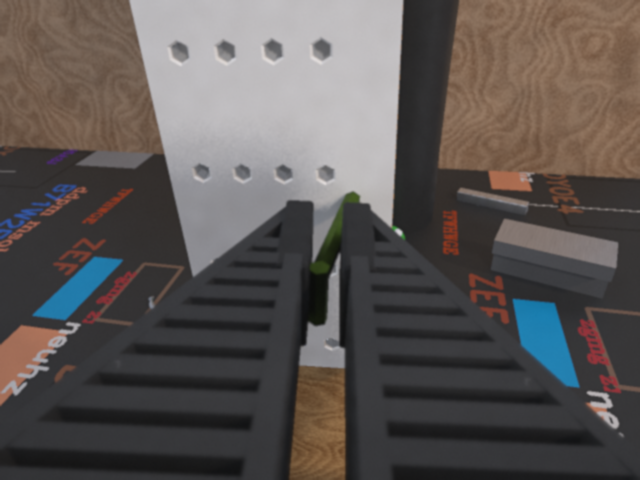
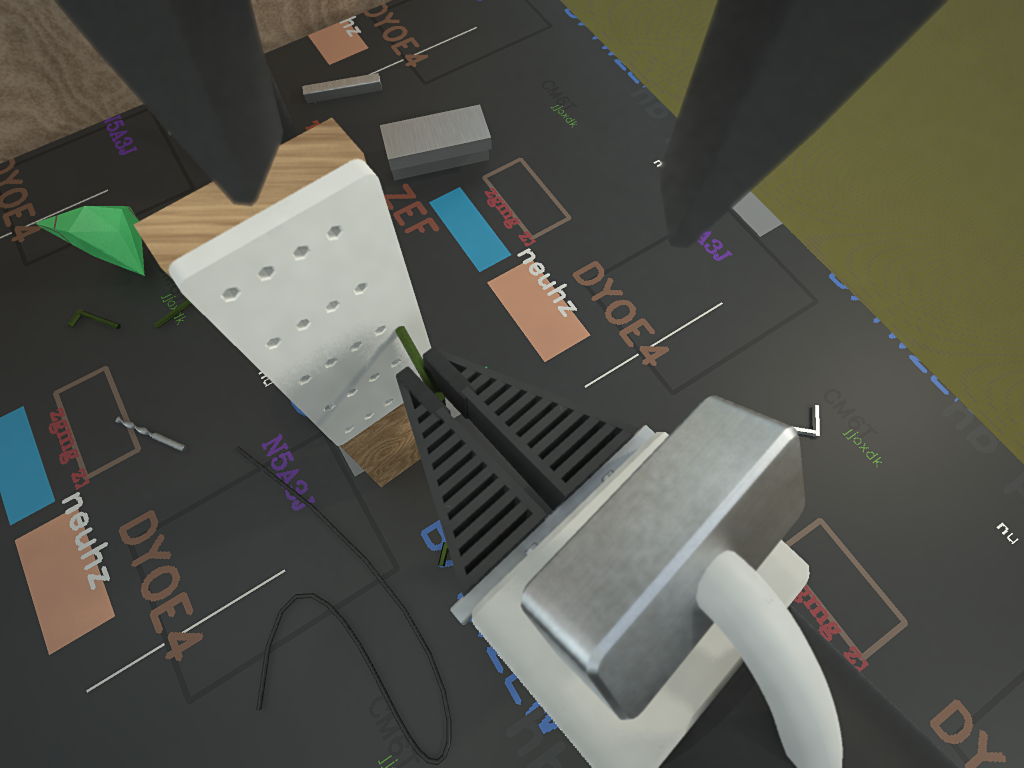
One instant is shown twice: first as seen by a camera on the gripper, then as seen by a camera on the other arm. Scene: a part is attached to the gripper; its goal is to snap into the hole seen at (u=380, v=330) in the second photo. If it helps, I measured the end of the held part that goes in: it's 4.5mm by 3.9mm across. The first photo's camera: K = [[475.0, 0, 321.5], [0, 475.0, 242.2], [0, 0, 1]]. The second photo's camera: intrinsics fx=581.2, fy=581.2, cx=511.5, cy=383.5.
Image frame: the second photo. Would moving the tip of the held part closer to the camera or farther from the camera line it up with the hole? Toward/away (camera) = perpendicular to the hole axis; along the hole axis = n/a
Closer

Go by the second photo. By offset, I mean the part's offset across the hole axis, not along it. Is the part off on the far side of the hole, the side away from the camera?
Yes
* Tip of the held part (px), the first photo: (353, 198)
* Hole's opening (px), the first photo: (325, 175)
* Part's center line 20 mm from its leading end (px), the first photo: (335, 238)
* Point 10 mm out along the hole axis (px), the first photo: (320, 192)
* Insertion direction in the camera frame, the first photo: [0.12, -0.54, 0.83]
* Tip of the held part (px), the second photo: (399, 328)
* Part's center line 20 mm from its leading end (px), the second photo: (422, 368)
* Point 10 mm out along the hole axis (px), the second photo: (394, 349)
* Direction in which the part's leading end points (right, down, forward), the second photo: [-0.50, -0.80, 0.33]
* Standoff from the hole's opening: 0.4 mm
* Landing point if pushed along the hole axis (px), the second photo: (399, 328)
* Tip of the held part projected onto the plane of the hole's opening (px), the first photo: (353, 197)
